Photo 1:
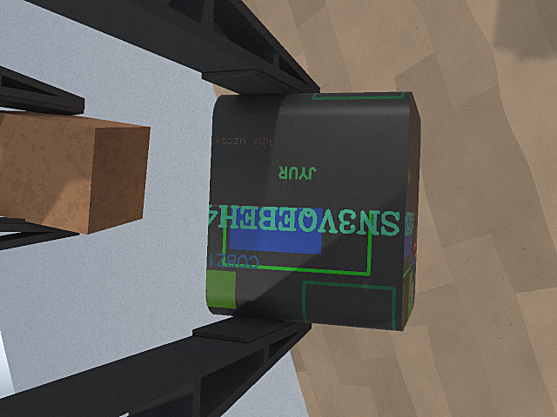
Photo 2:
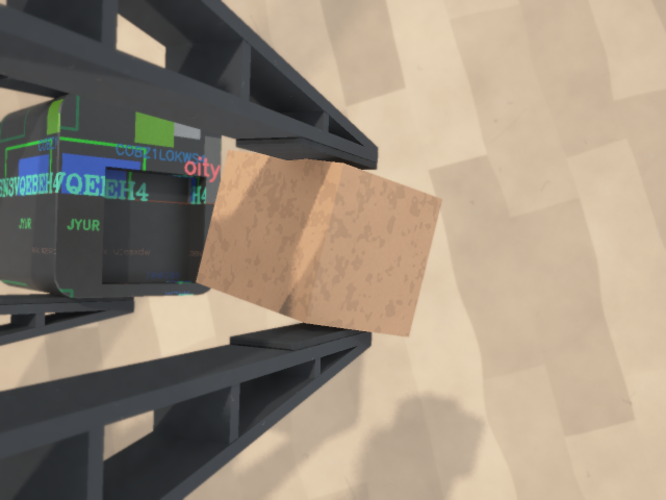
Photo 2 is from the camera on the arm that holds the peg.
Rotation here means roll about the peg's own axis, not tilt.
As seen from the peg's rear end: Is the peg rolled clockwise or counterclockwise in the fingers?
clockwise
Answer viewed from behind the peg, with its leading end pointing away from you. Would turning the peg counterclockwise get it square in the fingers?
yes
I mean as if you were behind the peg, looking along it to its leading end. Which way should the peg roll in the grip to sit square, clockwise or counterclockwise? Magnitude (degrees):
9 degrees counterclockwise
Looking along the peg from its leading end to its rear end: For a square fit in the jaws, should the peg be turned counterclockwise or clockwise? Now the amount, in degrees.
9 degrees clockwise
